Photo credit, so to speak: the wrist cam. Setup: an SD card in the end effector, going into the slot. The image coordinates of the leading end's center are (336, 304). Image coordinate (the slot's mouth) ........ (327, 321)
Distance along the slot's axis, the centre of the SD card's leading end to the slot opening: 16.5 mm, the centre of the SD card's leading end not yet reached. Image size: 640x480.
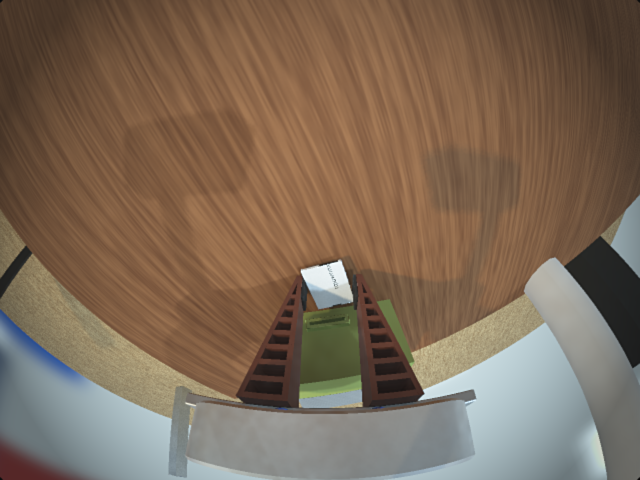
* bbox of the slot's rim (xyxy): [309, 316, 345, 325]
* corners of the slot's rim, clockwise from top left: (309, 321), (344, 316), (345, 320), (309, 325)
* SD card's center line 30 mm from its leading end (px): (321, 268)
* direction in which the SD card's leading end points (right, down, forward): [0.32, 0.84, 0.44]
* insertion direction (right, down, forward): [0.05, 0.79, 0.61]
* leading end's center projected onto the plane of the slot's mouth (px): (336, 318)

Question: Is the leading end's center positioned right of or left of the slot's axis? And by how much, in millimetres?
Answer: right, 6.2 mm

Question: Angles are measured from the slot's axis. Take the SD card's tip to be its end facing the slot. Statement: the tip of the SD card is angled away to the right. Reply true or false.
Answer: true

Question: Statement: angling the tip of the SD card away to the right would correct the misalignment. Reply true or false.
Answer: false

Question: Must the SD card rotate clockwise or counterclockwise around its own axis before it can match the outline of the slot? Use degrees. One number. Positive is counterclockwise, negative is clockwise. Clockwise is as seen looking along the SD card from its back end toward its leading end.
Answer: +9

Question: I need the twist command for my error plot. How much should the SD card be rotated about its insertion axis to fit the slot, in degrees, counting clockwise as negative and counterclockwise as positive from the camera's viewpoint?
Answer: 9°

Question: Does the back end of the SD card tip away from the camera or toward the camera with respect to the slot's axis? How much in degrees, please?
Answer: away, 10°
